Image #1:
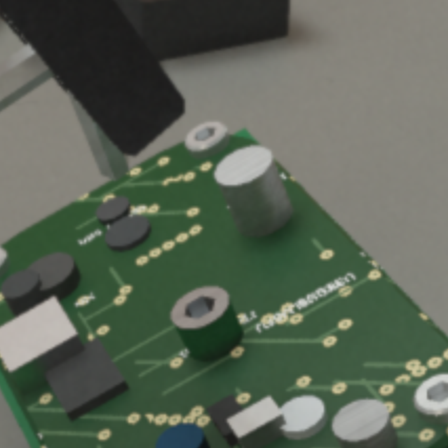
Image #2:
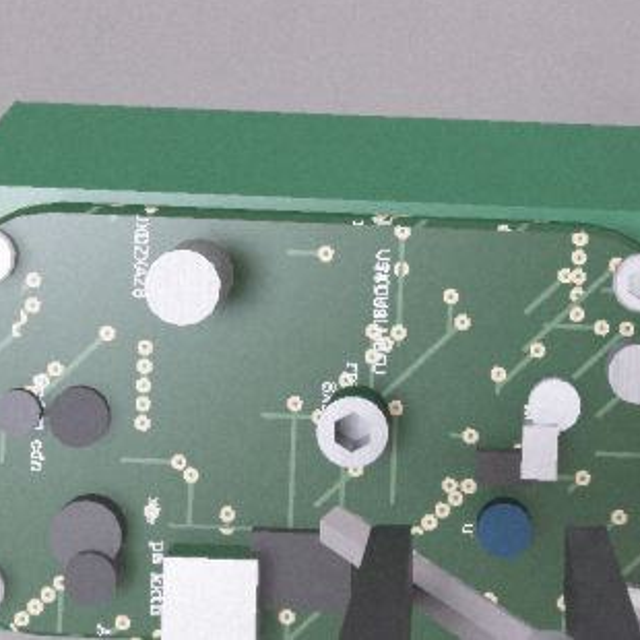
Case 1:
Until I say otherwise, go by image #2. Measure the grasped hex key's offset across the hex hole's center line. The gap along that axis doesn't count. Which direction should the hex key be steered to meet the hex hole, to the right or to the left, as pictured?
It should be steered to the left.
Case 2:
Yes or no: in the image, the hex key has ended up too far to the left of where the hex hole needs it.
No
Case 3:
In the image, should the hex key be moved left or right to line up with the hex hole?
Left
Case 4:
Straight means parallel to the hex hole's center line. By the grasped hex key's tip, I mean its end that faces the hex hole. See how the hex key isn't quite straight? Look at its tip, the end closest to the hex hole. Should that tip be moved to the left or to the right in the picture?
Right
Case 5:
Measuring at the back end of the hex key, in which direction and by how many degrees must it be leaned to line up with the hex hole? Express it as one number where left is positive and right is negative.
+34°
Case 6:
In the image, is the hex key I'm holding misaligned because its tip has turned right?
No
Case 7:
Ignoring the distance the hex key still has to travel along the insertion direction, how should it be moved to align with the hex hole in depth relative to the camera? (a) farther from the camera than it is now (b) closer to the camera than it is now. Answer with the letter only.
b
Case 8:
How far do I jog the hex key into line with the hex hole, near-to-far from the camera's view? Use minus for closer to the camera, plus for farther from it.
-2 mm
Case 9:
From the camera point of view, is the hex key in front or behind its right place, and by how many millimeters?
Behind, 2 mm
